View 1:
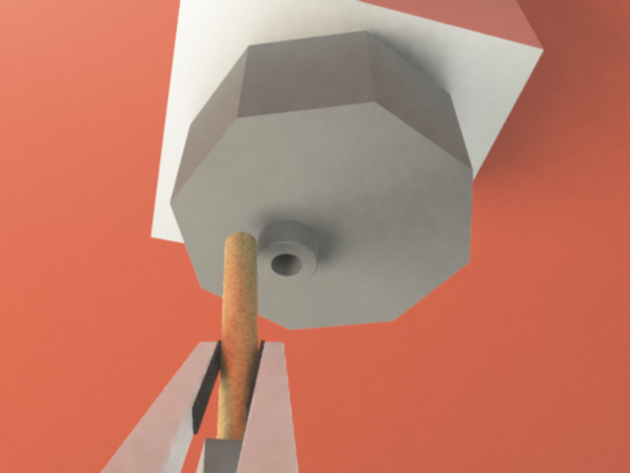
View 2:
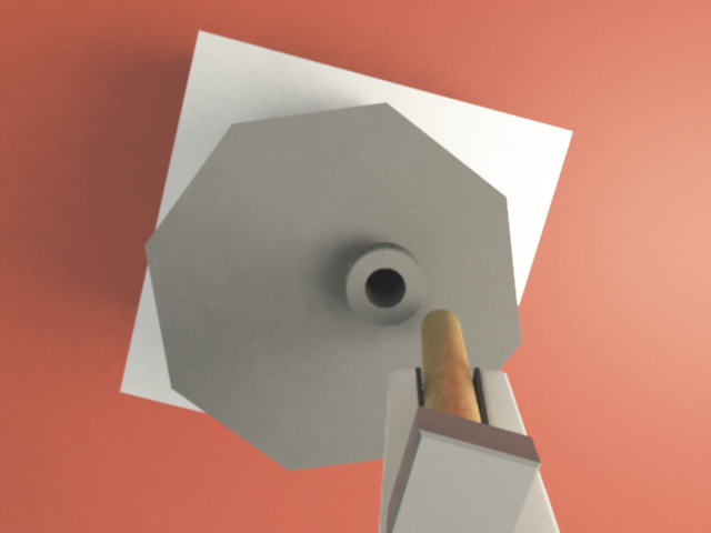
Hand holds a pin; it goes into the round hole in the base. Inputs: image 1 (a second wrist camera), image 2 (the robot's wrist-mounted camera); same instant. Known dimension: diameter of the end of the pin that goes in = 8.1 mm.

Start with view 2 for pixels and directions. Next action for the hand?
Tilt the pin's rear end 4° to the right and 2° toward the top of the picture, pivoting on its tip. Shift the pin 11.5 mm to the left and 8.3 mm toward the top of the picture. Then slide it straight in.
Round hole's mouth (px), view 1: (286, 265)
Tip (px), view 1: (241, 243)
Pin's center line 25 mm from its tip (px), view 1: (240, 315)
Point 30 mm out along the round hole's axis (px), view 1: (282, 356)
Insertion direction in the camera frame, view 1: [0.00, -0.68, 0.74]
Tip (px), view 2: (440, 327)
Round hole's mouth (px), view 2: (385, 288)
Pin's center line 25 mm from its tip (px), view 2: (445, 369)
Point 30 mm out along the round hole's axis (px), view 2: (392, 324)
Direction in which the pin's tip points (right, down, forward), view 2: [0.08, -0.21, 0.97]
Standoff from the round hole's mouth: 0.5 mm
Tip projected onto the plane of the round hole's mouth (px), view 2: (440, 327)
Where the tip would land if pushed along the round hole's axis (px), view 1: (241, 242)
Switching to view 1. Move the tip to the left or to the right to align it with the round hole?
Right
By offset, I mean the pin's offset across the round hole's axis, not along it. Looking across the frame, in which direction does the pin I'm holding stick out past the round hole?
To the left.
